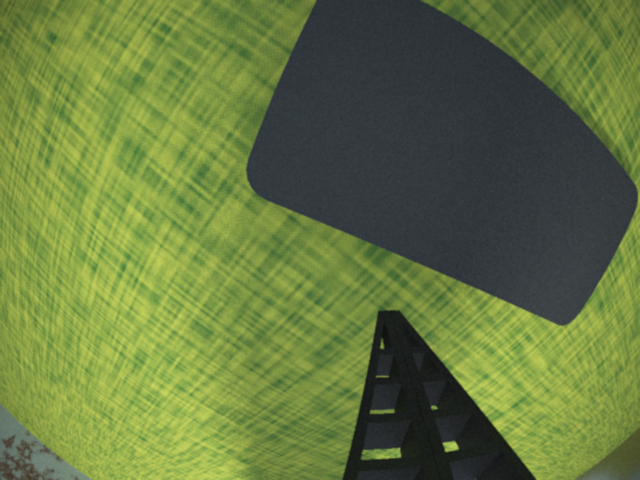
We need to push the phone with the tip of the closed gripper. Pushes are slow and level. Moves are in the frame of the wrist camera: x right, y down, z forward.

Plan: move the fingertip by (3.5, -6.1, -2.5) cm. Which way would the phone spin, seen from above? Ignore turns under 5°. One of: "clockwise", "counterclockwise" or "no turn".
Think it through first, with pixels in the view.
The push goes from (387, 317) to (502, 143).
In the view, it goes mostly up.
The center of mass is at (503, 181).
The push's line passes left of the center of mass.
Pushing up, left of the center of mass, turns it clockwise.
Answer: clockwise
